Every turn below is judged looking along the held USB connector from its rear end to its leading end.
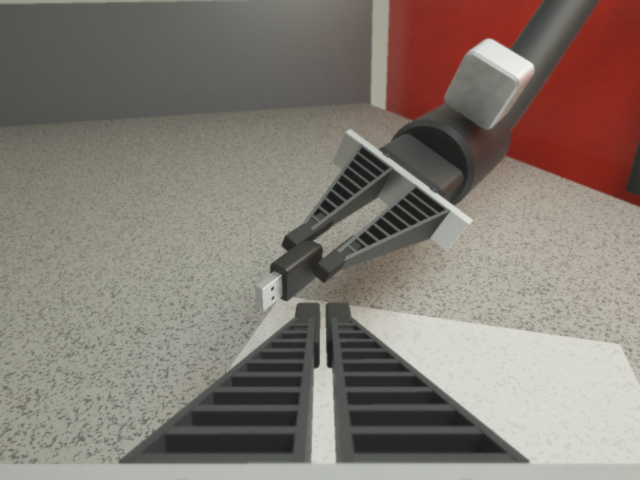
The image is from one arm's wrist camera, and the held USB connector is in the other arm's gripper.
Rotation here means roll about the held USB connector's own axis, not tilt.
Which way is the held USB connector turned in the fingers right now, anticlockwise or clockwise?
clockwise
